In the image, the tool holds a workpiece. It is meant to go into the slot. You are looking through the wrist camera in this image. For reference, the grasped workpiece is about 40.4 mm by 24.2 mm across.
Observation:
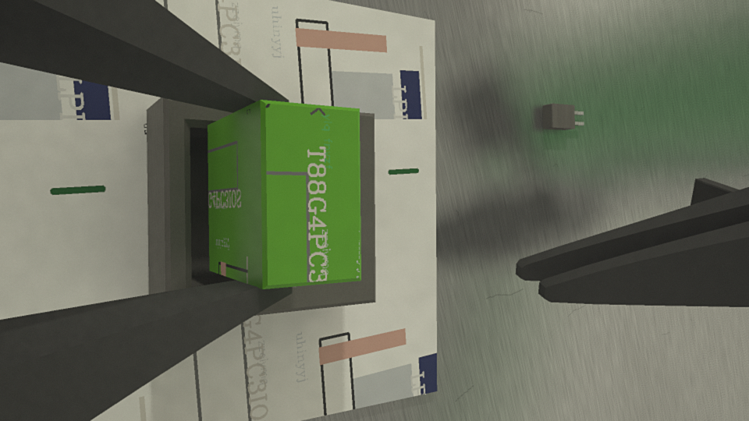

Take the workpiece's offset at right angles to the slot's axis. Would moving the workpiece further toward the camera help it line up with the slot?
Yes
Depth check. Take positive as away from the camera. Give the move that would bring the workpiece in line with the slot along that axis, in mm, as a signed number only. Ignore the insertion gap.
-1.9
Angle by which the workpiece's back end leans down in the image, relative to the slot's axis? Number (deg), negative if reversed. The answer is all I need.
0
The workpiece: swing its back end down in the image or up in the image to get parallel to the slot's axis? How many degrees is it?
0°
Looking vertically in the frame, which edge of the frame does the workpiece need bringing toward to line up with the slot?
The bottom edge
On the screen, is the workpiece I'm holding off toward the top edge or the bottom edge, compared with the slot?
top
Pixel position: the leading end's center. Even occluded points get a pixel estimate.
(249, 198)
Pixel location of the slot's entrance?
(243, 207)
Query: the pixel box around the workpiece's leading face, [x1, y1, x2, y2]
[209, 128, 286, 267]
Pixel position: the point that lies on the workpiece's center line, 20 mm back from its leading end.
(274, 196)
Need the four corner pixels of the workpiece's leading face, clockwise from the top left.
(209, 128), (285, 133), (286, 262), (211, 267)
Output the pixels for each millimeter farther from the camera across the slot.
3.4
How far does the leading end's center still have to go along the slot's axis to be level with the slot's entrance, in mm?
0.5 mm
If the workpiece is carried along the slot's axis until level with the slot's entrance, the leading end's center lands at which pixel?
(249, 198)
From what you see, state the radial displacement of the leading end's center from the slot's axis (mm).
3.2
